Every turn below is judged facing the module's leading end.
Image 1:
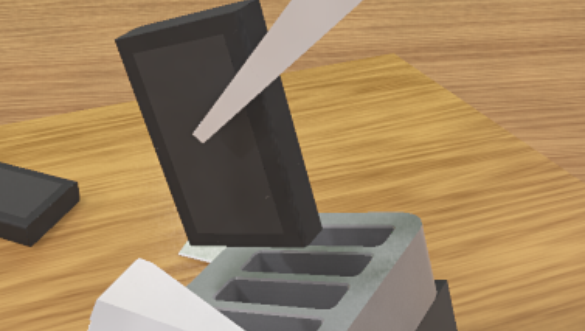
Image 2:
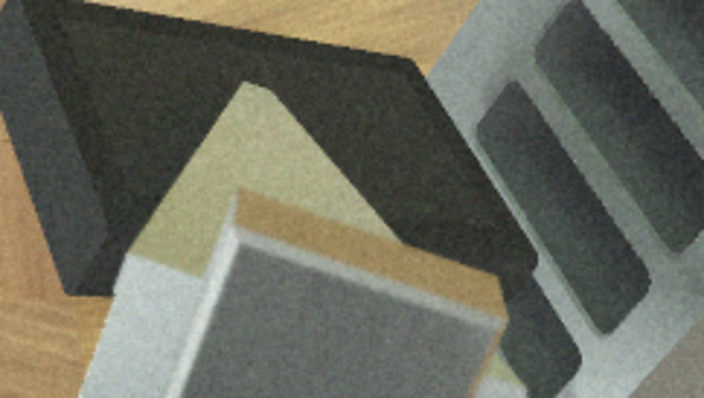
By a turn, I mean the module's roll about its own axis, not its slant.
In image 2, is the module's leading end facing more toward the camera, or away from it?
away
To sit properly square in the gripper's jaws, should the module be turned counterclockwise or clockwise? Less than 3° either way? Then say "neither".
clockwise
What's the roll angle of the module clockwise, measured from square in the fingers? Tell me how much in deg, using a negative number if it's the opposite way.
-17
